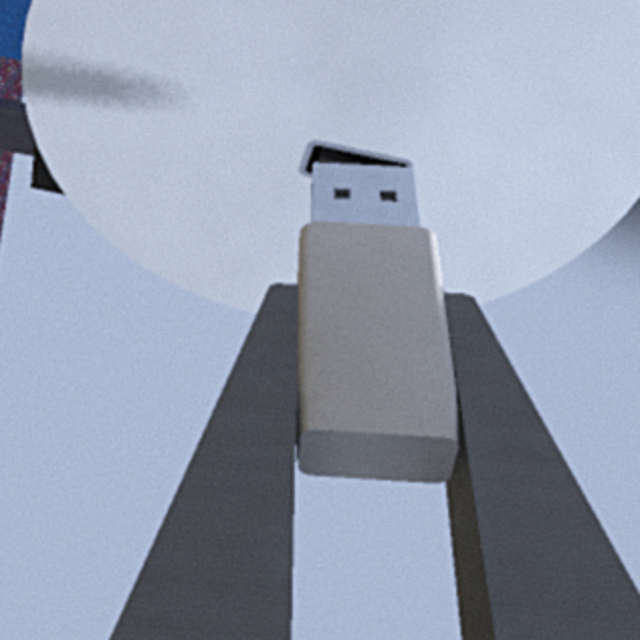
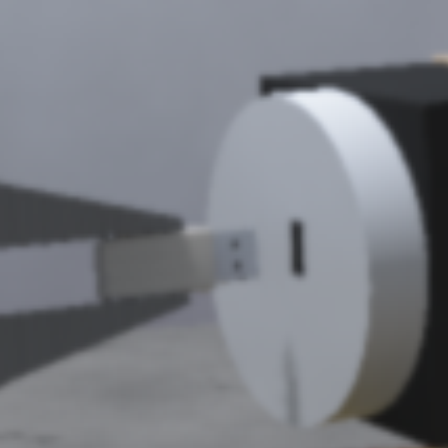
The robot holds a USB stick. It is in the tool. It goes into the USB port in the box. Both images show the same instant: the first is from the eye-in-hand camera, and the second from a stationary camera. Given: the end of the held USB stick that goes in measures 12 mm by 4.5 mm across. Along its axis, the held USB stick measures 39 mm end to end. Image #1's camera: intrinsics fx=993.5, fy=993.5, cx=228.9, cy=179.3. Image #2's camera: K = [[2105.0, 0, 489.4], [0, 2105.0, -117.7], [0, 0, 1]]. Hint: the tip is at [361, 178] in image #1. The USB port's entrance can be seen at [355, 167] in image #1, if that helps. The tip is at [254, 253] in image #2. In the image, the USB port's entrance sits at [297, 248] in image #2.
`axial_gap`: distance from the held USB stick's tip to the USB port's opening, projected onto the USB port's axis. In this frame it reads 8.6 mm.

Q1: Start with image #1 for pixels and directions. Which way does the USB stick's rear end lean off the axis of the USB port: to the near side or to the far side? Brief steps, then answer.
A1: If it were straight, the USB stick would be seen about 43° from end-on
It's seen about 40° from end-on
Its rear end leans 43 - 40 = 3° to the near side, so its tip points to the far side
Final answer: near side
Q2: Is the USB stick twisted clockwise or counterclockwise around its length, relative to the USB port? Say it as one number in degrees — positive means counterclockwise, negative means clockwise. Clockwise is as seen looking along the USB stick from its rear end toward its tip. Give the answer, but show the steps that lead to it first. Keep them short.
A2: Across its tip, its midline runs from [311, 175] to [411, 180]
Matched to the USB port, that would run from [313, 168] to [409, 188]
So it's rolled about 11° counterclockwise
Final answer: 11
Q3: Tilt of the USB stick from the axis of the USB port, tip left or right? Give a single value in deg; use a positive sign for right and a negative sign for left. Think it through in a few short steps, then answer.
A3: Tip at [361, 178]
30 mm back along its center line: [372, 374]
If it were straight, that would be at [363, 385]
The difference has a component of 8.7 px right
At about 10.3 px/mm, that's 8.7 / 10.3 = 0.8 mm
Its rear end leans asin(0.8 / 30) = 2° that way, so its tip points left
Final answer: -2
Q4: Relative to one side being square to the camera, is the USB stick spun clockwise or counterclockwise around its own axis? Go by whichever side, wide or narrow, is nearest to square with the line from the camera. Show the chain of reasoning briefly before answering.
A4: Across its tip, its midline runs from [311, 175] to [411, 180]
Square to the camera, that would run from [311, 181] to [412, 175]
So it's rolled about 8° clockwise
Final answer: clockwise
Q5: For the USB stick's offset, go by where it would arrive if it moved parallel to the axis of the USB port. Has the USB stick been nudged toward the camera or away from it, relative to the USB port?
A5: Toward it
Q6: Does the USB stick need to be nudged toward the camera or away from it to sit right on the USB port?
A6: Away from it
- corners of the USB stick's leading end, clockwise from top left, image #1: [313, 161], [414, 166], [409, 195], [310, 190]
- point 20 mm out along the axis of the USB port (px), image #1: [355, 283]
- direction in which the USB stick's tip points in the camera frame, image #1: [0.07, -0.64, 0.77]
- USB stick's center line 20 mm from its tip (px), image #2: [177, 261]
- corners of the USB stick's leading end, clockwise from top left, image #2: [248, 229], [255, 227], [260, 277], [252, 278]
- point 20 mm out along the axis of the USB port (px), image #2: [224, 258]
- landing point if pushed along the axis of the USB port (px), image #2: [285, 249]
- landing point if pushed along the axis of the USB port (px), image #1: [361, 132]
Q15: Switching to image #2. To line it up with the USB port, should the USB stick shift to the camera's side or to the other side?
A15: the camera's side
